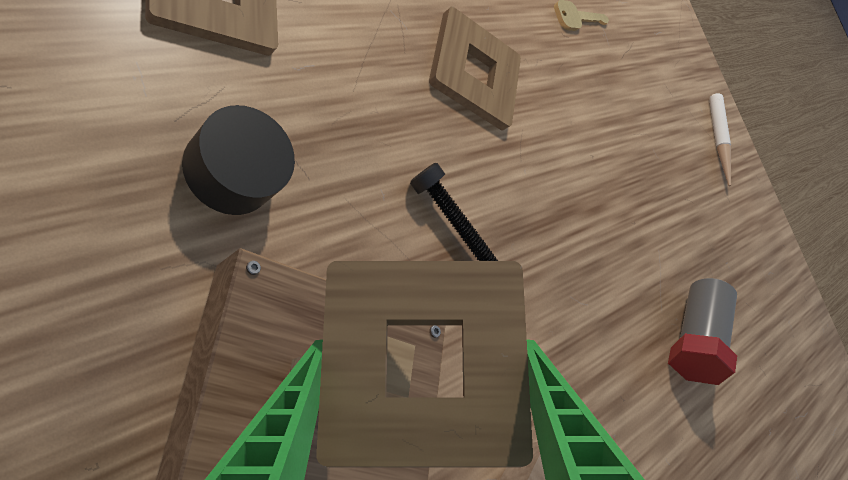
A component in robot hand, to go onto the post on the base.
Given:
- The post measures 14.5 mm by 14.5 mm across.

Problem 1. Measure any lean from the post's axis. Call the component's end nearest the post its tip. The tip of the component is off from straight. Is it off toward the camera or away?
away
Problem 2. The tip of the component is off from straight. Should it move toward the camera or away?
toward
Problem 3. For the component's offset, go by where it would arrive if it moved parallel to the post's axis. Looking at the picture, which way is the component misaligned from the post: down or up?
Down
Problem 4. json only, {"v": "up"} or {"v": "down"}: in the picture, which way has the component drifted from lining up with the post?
{"v": "down"}
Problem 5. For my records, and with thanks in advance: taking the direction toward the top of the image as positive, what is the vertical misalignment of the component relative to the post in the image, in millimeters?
-1.8 mm
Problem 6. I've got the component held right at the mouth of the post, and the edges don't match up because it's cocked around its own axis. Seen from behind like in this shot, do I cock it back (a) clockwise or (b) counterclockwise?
a
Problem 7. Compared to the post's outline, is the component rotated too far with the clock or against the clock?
against
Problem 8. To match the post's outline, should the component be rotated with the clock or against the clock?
with
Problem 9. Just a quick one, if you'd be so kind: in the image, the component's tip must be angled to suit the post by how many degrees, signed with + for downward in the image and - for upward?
-11°
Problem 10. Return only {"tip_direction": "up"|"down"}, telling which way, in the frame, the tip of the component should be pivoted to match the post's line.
{"tip_direction": "up"}
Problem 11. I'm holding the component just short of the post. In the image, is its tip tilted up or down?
Down
